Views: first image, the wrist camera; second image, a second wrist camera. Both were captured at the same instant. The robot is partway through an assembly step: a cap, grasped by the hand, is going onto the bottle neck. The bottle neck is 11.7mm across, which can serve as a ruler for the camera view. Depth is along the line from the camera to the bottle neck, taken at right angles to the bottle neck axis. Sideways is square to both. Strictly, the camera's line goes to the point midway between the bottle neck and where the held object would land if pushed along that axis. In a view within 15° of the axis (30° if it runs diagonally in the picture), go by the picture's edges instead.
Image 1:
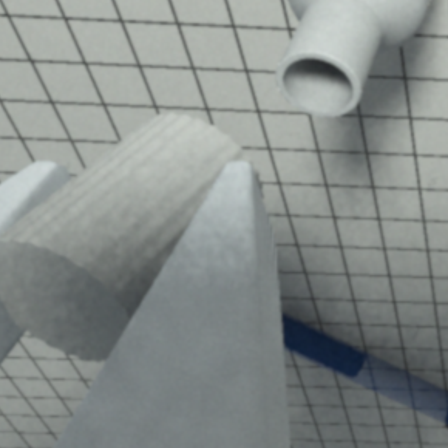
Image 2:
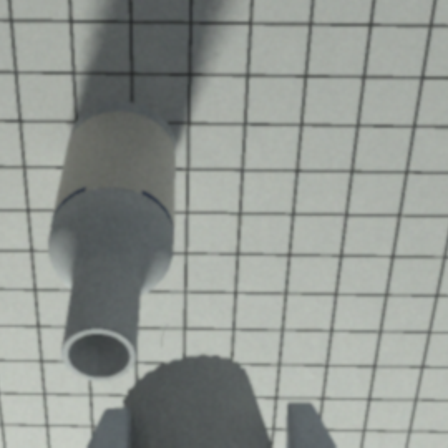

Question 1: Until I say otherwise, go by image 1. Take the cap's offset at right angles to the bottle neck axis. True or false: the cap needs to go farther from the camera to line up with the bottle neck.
False
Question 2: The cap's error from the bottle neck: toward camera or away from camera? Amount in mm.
Away from camera, 11.6 mm.
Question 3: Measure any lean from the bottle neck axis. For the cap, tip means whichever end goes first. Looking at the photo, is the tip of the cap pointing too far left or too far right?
It's pointing too far right.
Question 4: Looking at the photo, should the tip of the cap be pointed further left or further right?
It should be pointed further left.
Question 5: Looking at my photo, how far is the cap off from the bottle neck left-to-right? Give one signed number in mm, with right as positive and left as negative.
-8.8 mm
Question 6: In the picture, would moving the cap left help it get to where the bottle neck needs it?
No
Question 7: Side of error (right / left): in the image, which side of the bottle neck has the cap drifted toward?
Left
